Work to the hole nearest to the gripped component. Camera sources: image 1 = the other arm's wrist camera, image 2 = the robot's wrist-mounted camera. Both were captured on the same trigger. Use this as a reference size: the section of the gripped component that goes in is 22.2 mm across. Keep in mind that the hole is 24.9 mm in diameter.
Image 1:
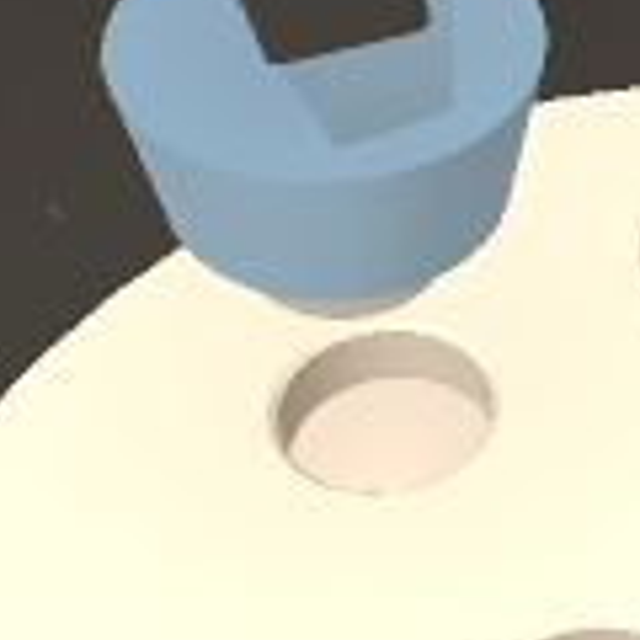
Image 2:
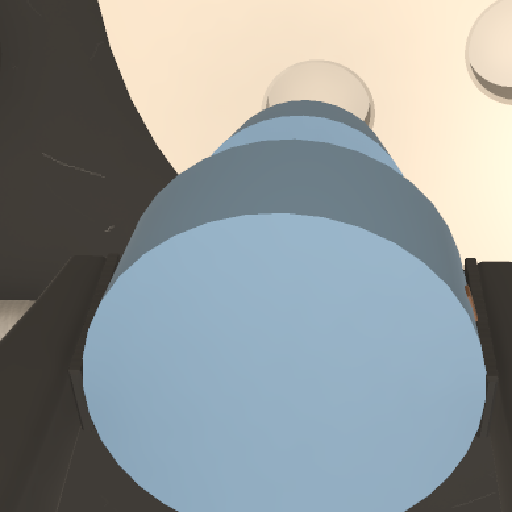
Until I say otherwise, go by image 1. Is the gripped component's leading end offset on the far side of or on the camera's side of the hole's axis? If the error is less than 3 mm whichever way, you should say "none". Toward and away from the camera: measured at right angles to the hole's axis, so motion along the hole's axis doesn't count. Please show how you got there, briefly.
Image 1: tip at (345, 248), hole at (384, 403)
Image 2: tip at (307, 163), hole at (318, 114)
Let g be the gap along the axis, d the offset away from image 1's camera, and s the offset to the right in image 1
s ≈ -1.5 mm
In image 1 it looks 16.7 mm out along the axis: 0.67 g + 0.74 d = 16.7
In image 2 it looks -1.5 mm across the axis (right is positive): -1.0 d - 0.07 s = -1.5
Solving: g = 23.2 mm, d = 1.6 mm
Answer: none

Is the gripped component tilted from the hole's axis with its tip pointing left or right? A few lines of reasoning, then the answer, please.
Tip at (345, 248)
20 mm back along its center line: (331, 96)
If it were straight, that would be at (320, 98)
The difference has a component of 10.9 px right
At about 10.4 px/mm, that's 10.9 / 10.4 = 1.0 mm
Its back end leans asin(1.0 / 20) = 3° that way, so its tip points left
Answer: Left

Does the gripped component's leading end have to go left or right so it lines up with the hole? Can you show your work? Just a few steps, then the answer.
Tip at (345, 248), hole at (384, 403)
Gap along the axis ≈ 23.2 mm
Pushed straight in, it lands at (369, 395)
Its miss has a component of 13.4 px left
Scale that way ≈ 8.79 px/mm
Offset = 13.4 / 8.79 = 1.5 mm
Answer: Right
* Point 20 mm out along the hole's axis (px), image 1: (365, 278)
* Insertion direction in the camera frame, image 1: [0.03, 0.65, 0.76]
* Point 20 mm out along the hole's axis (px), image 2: (315, 150)
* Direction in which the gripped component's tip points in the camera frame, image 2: [0.03, -0.45, 0.89]
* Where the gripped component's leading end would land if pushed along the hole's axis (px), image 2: (311, 120)
